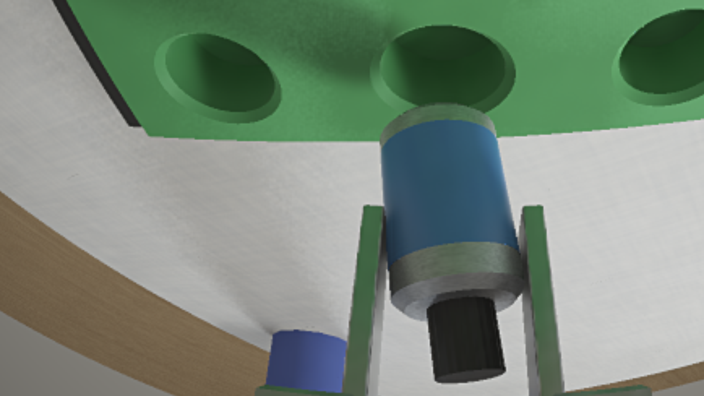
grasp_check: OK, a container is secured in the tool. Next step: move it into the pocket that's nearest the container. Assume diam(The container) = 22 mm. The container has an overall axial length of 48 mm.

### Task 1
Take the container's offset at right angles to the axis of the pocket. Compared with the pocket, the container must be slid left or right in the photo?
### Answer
Right
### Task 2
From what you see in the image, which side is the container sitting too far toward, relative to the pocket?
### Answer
The left
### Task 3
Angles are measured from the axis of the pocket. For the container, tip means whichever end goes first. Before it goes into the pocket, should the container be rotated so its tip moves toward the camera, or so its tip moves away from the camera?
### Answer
It should be rotated so its tip moves away from the camera.
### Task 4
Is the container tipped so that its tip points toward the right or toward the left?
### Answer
Its tip points toward the left.
